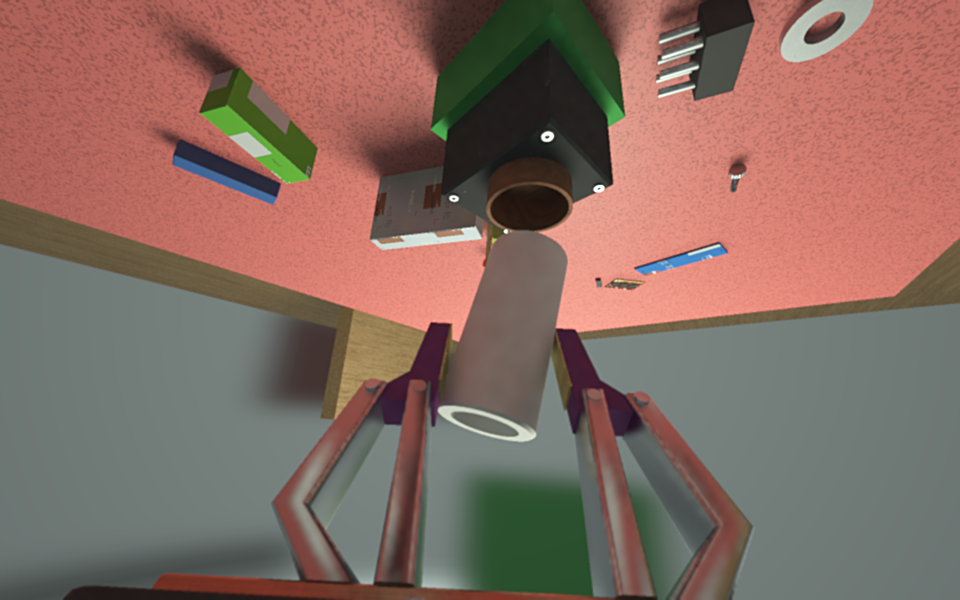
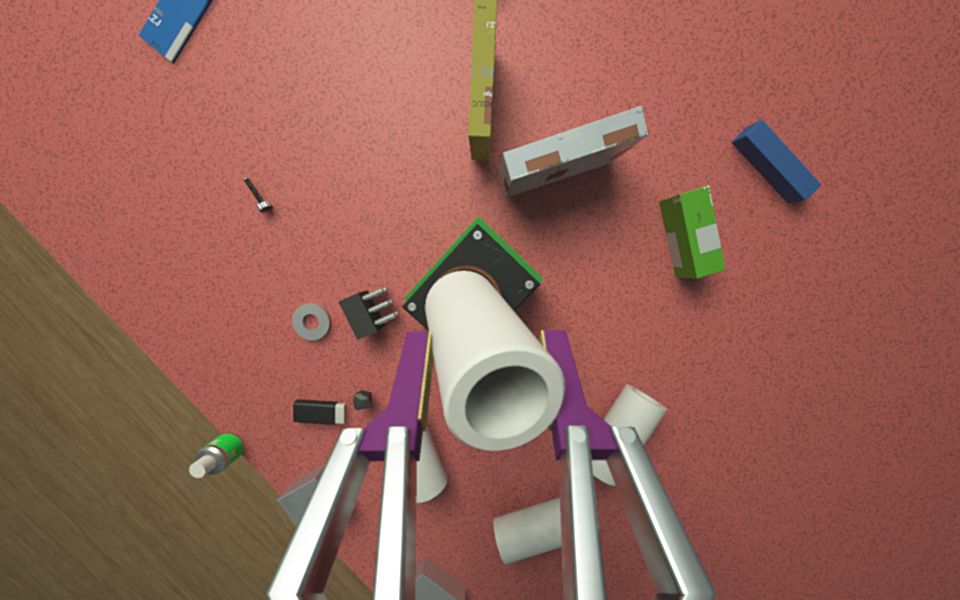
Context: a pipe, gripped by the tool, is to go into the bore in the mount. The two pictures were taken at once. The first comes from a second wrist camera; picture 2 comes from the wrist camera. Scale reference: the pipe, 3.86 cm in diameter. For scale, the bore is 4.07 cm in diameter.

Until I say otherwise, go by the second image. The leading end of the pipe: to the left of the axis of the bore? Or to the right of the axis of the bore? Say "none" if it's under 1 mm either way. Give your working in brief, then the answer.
Tip at (462, 306), bore at (465, 302)
Gap along the axis ≈ 27.3 mm
Pushed straight in, it lands at (465, 300)
Its miss has a component of 0.2 px to the left
Scale that way ≈ 1.63 px/mm
Offset = 0.2 / 1.63 = 0.1 mm
Answer: none

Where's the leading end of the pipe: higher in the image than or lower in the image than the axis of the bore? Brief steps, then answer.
Tip at (462, 306), bore at (465, 302)
Gap along the axis ≈ 27.3 mm
Pushed straight in, it lands at (465, 300)
Its miss has a component of 2.6 px toward the top of the picture
Scale that way ≈ 1.62 px/mm
Offset = 2.6 / 1.62 = 1.6 mm
Answer: higher

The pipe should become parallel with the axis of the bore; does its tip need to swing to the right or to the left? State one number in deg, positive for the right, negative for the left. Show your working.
Tip at (462, 306)
50 mm back along its center line: (483, 351)
If it were straight, that would be at (453, 325)
The difference has a component of 29.6 px to the right
At about 2.58 px/mm, that's 29.6 / 2.58 = 11.5 mm
Its tail end leans asin(11.5 / 50) = 13° that way, so its tip points to the left
Answer: 13

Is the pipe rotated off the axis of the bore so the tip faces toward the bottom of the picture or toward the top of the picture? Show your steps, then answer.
Tip at (462, 306)
50 mm back along its center line: (483, 351)
If it were straight, that would be at (453, 325)
The difference has a component of 27.9 px toward the bottom of the picture
At about 2.51 px/mm, that's 27.9 / 2.51 = 11.1 mm
Its tail end leans asin(11.1 / 50) = 13° that way, so its tip points toward the top of the picture
Answer: up
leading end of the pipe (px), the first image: (528, 259)
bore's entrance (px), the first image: (528, 210)
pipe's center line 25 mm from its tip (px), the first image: (517, 299)
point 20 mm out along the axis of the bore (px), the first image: (528, 244)
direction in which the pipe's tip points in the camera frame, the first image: [0.27, -0.82, 0.51]
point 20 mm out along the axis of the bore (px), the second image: (463, 307)
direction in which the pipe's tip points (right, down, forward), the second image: [-0.22, -0.36, 0.91]
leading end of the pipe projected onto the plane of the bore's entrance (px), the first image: (528, 212)

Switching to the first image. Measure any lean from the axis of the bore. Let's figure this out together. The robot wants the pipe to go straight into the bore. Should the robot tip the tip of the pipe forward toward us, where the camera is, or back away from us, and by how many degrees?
Forward toward us, 15 degrees.
